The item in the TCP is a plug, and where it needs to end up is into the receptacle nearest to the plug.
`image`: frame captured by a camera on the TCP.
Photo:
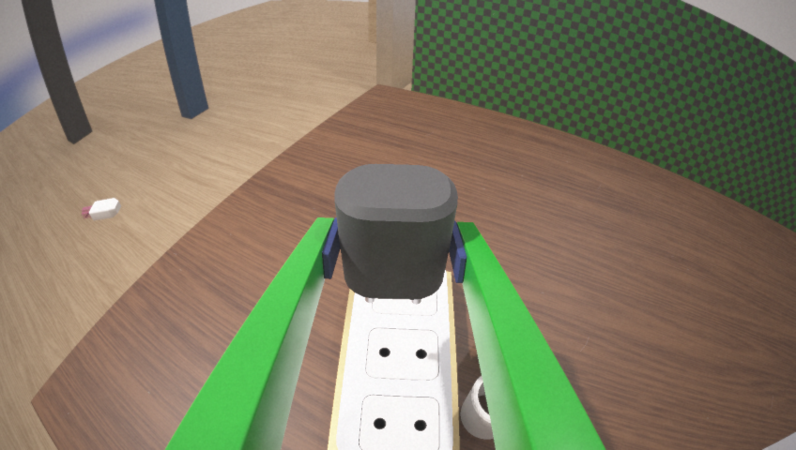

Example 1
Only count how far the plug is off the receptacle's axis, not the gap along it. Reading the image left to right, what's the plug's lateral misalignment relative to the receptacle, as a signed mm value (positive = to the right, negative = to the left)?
-6 mm
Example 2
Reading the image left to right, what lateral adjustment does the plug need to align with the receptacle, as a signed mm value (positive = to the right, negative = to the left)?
+6 mm
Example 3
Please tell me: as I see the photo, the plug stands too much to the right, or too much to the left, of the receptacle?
Too much to the left
